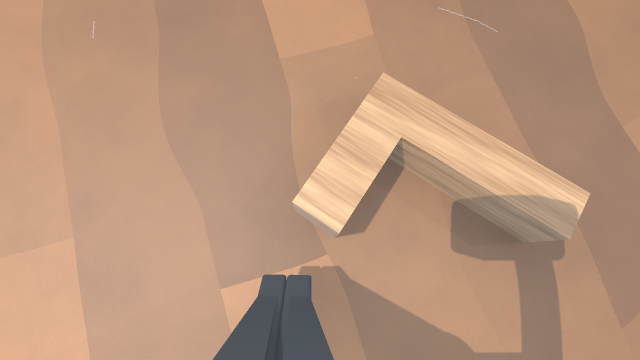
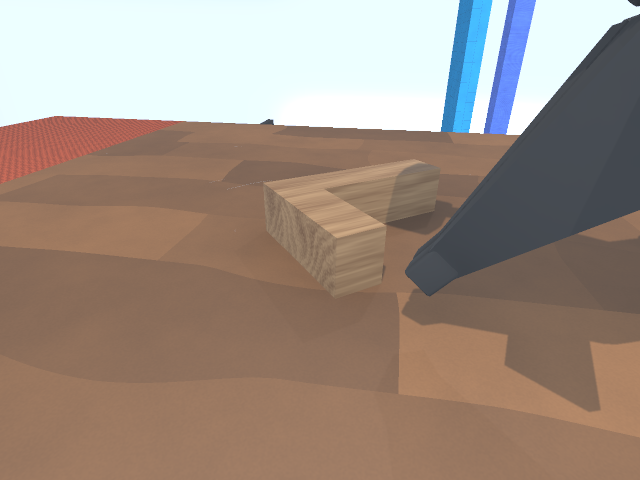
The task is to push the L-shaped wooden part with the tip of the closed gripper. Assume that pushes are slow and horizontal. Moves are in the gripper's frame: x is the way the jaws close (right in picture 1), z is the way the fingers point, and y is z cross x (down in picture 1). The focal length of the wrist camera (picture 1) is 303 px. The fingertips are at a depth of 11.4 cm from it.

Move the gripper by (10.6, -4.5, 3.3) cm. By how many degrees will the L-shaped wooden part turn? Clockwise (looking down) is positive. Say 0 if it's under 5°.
-29
